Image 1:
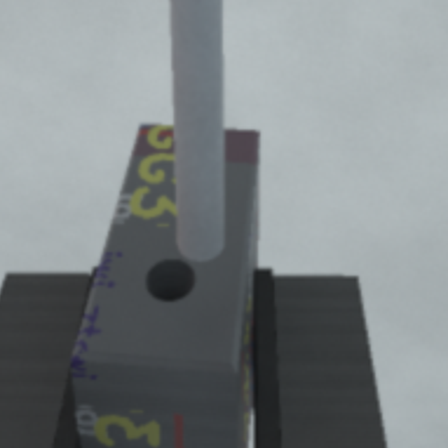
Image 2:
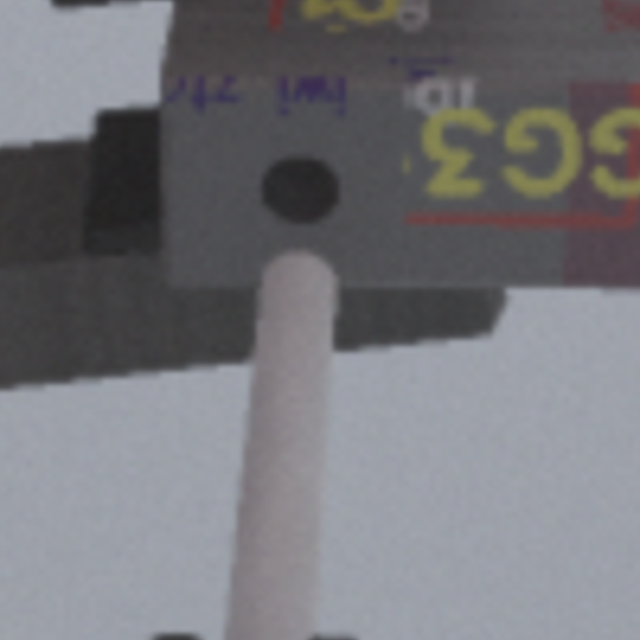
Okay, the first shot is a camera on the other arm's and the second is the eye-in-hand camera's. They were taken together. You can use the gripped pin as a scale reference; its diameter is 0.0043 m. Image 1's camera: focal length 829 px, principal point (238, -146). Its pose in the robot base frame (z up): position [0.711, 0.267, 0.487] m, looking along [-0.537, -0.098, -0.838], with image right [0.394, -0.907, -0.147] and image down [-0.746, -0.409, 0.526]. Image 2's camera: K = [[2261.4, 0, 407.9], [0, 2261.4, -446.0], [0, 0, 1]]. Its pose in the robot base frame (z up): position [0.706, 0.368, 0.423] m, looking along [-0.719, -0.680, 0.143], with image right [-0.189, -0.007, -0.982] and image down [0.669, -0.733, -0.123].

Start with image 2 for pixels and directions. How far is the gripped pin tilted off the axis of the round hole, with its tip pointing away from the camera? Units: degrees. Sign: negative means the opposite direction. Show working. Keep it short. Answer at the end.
Tip at (298, 284)
20 mm back along its center line: (278, 537)
If it were straight, that would be at (278, 537)
The difference has a component of 0.0 px away from the camera
At about 16.47 px/mm, that's 0.0 / 16.47 = 0.0 mm
Its tail end leans asin(0.0 / 20) = 0° that way
Answer: 0

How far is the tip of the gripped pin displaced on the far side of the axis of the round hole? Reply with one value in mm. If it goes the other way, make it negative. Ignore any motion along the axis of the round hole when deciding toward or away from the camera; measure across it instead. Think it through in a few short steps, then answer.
Image 2: tip at (298, 284), round hole at (300, 190)
Image 1: tip at (201, 241), round hole at (170, 279)
Let g be the gap along the axis, d the offset away from image 2's camera, and s the offset to the right in image 2
s ≈ 0.3 mm
In image 2 it looks 5.2 mm out along the axis: 0.56 g + 0.83 d = 5.2
In image 1 it looks 2.9 mm out along the axis: 0.66 g - 0.2 d + 0.73 s = 2.9
Solving: g = 4.9 mm, d = 2.9 mm
Answer: 2.9
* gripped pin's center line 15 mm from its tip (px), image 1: (198, 108)
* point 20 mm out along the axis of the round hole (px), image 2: (281, 419)
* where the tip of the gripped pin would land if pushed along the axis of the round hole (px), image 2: (302, 233)
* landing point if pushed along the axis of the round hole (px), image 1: (201, 281)
